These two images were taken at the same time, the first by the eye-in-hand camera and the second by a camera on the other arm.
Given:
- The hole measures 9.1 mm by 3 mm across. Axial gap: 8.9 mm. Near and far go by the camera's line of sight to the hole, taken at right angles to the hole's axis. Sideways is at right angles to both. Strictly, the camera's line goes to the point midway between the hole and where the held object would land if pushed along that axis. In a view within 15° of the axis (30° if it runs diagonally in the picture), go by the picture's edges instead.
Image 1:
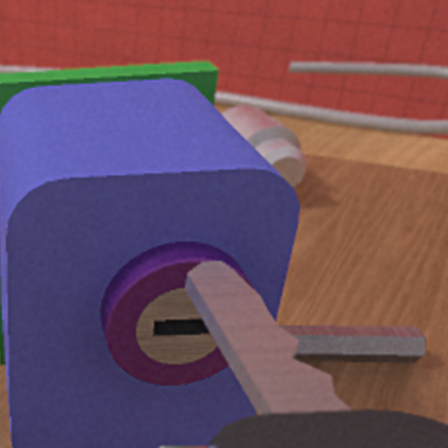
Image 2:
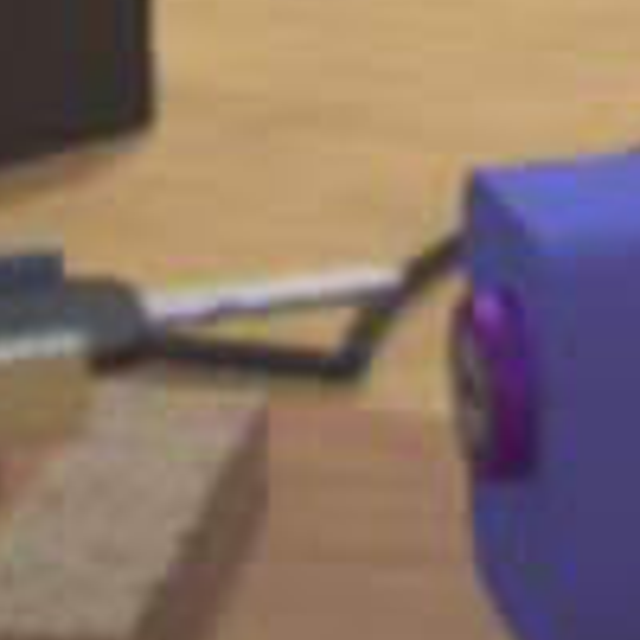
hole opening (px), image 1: (182, 327)
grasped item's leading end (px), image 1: (210, 269)
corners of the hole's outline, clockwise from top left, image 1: (154, 320), (212, 317), (210, 333), (152, 336)
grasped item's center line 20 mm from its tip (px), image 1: (266, 352)
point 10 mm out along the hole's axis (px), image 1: (198, 363)
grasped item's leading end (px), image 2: (400, 283)
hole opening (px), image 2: (470, 388)
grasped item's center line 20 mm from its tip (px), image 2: (244, 303)
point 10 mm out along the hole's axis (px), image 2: (394, 398)
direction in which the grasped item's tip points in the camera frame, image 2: [0.94, -0.05, 0.33]
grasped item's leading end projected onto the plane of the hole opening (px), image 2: (467, 275)
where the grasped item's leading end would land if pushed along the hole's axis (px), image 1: (193, 240)
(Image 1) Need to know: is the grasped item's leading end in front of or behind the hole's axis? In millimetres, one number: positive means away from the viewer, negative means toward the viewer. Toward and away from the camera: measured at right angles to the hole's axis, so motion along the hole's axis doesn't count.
-13.2
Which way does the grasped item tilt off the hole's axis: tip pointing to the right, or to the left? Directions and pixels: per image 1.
left
